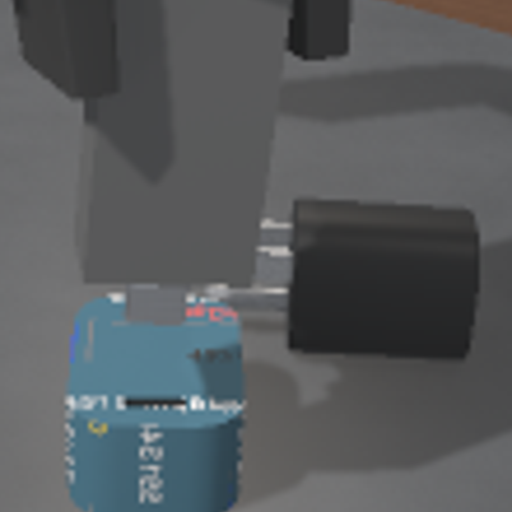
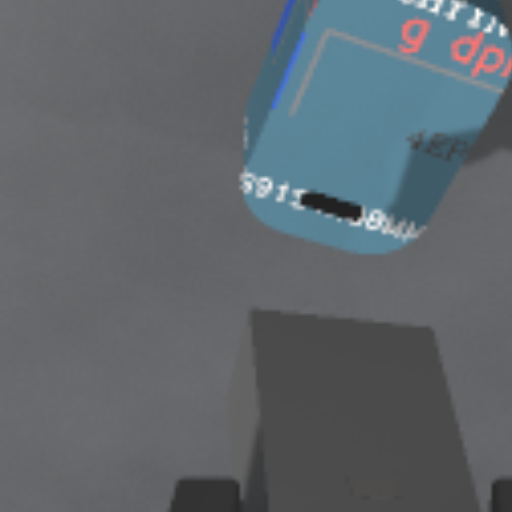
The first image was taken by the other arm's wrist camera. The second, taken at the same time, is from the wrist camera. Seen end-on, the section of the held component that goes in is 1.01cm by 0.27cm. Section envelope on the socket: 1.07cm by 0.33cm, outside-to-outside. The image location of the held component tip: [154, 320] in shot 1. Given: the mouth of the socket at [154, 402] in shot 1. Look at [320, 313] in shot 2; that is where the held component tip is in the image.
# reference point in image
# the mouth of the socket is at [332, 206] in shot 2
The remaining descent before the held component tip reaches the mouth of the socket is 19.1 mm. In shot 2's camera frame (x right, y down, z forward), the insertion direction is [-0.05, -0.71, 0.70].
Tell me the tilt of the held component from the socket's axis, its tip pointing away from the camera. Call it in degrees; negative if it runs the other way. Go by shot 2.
0.3
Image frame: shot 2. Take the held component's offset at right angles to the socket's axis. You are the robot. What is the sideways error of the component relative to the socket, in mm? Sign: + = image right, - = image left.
-2.5 mm
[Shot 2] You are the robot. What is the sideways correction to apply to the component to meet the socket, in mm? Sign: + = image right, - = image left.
+2.5 mm
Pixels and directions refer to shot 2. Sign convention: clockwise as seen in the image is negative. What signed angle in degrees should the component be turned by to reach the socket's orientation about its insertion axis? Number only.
-7.5
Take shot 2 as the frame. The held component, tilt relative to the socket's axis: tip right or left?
left
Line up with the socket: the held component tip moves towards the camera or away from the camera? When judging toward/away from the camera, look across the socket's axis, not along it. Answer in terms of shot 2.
towards
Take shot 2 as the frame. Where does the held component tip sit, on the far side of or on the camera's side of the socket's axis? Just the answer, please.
far side
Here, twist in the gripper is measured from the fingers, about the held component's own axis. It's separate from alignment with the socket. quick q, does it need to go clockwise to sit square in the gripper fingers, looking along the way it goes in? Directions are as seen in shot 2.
no
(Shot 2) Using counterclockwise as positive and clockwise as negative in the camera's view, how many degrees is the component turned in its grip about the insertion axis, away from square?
-15.1°
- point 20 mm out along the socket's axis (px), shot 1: [156, 298]
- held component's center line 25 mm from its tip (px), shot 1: [170, 176]
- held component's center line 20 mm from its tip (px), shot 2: [335, 410]
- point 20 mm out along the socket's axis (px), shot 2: [336, 289]
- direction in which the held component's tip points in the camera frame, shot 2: [-0.14, -0.70, 0.70]
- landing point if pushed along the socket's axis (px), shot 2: [317, 233]
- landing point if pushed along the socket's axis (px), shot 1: [152, 421]
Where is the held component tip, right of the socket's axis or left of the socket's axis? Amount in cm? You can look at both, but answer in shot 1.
0.02 cm left
